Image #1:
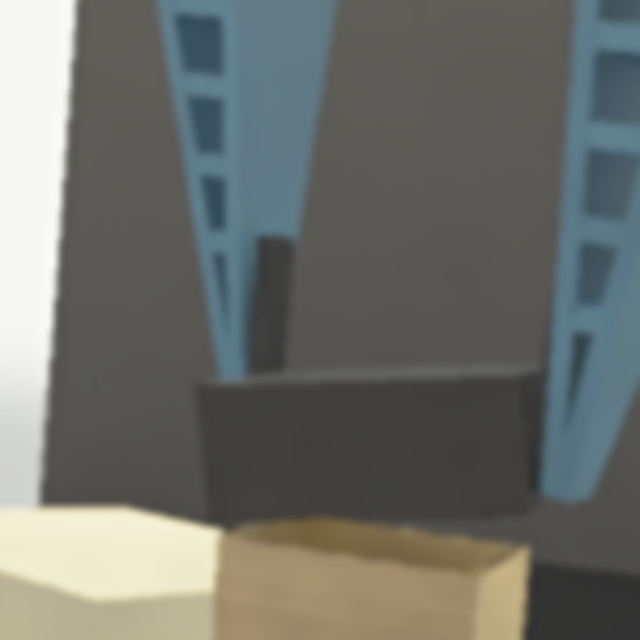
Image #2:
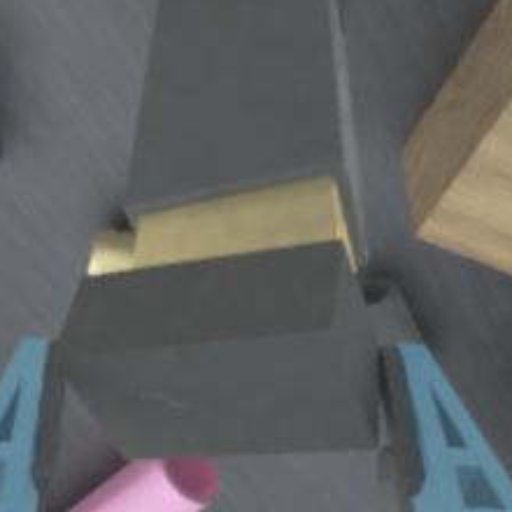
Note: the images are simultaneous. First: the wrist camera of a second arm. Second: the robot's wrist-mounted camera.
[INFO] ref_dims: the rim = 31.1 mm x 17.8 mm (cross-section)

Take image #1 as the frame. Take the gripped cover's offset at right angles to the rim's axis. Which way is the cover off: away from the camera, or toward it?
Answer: away
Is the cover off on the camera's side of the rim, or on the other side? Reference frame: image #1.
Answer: the other side
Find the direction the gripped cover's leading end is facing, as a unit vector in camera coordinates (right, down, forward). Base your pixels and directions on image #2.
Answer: [0.21, -0.76, 0.62]
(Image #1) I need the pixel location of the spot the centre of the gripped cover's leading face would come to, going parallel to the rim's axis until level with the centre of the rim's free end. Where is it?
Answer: [397, 532]
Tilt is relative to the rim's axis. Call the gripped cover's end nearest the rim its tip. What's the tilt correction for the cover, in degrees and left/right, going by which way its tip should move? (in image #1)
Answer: 8° left
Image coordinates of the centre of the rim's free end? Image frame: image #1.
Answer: [377, 542]
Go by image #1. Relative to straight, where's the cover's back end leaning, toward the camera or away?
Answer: It's leaning away from the camera.
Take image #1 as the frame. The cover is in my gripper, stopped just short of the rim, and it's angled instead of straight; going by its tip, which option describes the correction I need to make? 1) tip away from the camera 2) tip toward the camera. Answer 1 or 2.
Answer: 1
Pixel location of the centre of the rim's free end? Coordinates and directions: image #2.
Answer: [246, 326]
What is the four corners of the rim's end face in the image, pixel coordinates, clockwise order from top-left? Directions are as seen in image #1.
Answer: [215, 536], [290, 511], [528, 547], [479, 578]
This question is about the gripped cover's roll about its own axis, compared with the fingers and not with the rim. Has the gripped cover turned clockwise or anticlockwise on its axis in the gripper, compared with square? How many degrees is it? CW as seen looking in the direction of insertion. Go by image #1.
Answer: Anticlockwise, 23 deg
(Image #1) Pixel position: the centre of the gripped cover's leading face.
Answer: [399, 502]
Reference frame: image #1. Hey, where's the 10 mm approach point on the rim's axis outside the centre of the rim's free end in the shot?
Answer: [382, 457]
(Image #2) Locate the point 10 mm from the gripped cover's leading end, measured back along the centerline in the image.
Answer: [221, 371]
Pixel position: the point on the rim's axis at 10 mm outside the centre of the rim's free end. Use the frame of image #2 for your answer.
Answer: [245, 378]
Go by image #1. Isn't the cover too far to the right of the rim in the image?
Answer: Yes
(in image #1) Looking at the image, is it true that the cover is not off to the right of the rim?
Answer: No
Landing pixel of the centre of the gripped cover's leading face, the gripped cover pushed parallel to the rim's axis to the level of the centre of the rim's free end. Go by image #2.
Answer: [234, 297]
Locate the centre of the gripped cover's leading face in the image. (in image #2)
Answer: [233, 316]
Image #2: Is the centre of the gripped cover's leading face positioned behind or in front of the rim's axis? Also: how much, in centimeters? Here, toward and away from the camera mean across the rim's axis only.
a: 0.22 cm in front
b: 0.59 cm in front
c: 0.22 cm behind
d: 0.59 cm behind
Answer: b
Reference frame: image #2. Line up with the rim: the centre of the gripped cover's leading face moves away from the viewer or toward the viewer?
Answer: Away
